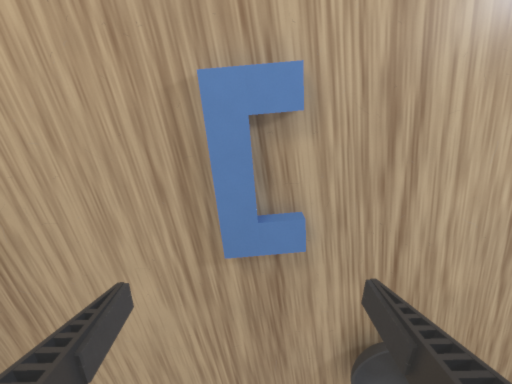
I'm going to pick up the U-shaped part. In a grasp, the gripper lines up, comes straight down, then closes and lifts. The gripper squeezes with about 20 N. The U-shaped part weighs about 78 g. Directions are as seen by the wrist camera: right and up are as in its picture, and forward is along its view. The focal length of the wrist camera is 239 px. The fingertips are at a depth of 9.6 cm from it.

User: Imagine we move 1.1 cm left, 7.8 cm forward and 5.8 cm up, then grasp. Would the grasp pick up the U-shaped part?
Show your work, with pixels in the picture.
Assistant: Open fingertips: (172, 168) and (300, 168)
Their height above the table: 0.9 cm
Way in: clear.
The fingers overlap it by 0.4 cm from their tips.
Width at the pads: 2.9 cm
Once gripped, the pads press on it about 5° from head-on.
Weight: about 78 g
Center of mass: (249, 171), 1.3 cm horizontally from the middle of where it's gripped
The pads can hold that.
Answer: Yes.

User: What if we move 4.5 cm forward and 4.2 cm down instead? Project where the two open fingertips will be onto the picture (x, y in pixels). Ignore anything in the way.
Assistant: (172, 332) and (329, 329)

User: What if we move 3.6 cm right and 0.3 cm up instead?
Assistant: (223, 285) and (451, 282)
